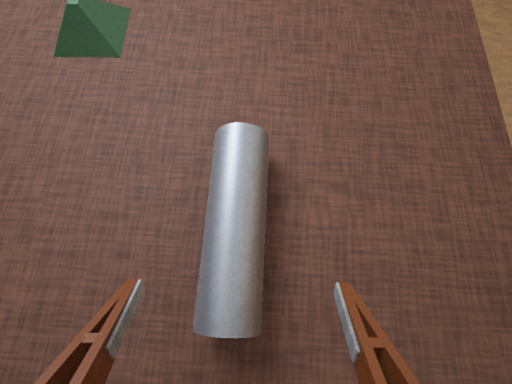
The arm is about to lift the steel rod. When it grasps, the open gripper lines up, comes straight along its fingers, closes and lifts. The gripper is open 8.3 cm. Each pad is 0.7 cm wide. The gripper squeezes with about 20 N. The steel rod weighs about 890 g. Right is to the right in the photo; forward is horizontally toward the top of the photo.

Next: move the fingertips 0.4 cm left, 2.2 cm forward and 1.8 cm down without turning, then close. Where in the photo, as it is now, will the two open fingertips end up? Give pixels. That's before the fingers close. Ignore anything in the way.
(154, 240) and (312, 242)

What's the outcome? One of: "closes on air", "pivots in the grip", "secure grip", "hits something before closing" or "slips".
slips

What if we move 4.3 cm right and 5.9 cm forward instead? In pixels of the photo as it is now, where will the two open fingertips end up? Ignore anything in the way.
(243, 160) and (408, 163)

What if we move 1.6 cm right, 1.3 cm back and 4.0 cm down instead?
(197, 308) and (345, 310)

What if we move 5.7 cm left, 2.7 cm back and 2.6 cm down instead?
(42, 342) and (209, 345)

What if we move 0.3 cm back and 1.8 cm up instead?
(122, 292) and (348, 296)
